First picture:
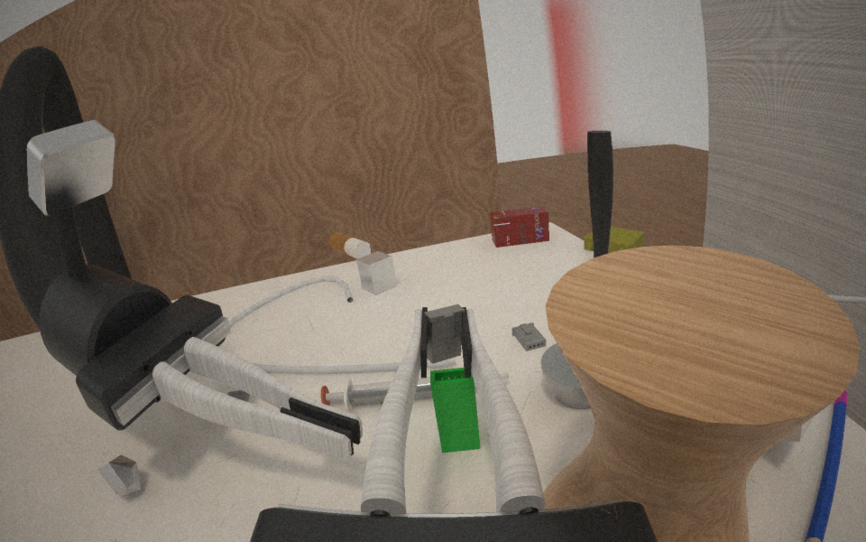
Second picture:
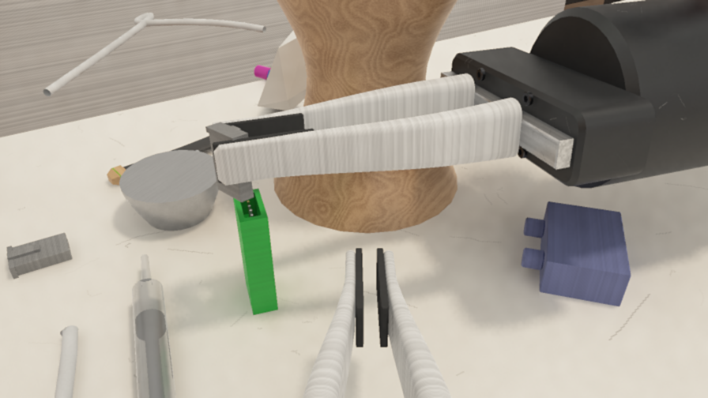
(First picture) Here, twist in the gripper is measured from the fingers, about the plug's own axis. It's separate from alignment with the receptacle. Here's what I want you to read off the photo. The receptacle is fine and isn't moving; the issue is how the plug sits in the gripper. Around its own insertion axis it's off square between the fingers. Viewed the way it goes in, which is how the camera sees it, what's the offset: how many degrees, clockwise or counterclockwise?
27 degrees counterclockwise
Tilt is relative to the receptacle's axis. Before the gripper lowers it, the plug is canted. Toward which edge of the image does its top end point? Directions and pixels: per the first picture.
Right
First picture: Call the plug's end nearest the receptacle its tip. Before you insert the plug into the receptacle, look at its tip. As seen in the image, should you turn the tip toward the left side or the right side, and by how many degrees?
The right side, 7 degrees
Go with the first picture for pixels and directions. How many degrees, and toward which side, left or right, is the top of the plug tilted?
7 degrees, right
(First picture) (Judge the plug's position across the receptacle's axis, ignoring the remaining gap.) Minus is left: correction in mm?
2.2 mm
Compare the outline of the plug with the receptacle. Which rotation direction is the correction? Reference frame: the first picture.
Clockwise
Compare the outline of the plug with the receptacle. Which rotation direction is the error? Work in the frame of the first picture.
Counterclockwise
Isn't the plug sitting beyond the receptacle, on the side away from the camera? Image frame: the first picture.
Yes
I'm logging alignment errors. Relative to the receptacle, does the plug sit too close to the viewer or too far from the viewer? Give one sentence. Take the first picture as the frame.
It sits too far from the viewer.
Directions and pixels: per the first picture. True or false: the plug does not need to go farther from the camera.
True
